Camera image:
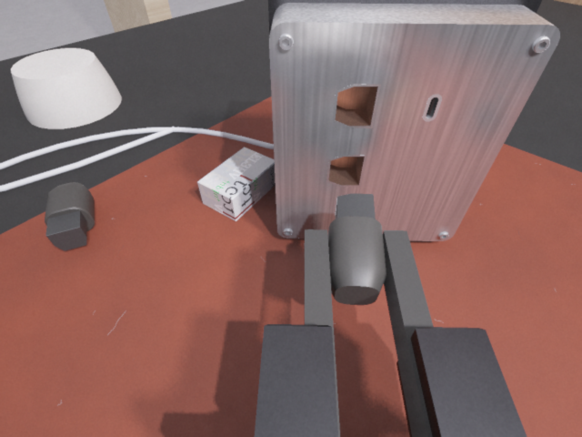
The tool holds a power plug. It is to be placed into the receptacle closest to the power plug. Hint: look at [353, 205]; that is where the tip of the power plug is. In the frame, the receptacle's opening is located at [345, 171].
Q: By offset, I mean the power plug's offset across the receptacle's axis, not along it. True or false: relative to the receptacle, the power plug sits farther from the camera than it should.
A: True
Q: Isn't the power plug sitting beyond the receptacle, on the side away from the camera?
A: Yes
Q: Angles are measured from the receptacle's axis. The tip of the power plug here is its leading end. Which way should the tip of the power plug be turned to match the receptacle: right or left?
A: Left
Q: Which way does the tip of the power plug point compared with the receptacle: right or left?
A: Right
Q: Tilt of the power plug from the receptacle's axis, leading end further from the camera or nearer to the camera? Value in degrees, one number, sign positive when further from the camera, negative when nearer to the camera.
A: -6
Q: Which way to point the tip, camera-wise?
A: Away from the camera.
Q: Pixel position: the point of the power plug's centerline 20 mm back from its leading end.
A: [354, 247]
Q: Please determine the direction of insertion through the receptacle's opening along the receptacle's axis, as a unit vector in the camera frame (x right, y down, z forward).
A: [0.03, -0.73, 0.69]
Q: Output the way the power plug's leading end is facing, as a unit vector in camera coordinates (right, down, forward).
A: [0.08, -0.81, 0.59]
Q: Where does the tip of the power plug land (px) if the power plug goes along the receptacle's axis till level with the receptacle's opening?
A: [349, 177]
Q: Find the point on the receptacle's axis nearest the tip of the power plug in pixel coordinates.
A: [349, 198]
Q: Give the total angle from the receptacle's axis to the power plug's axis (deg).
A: 8
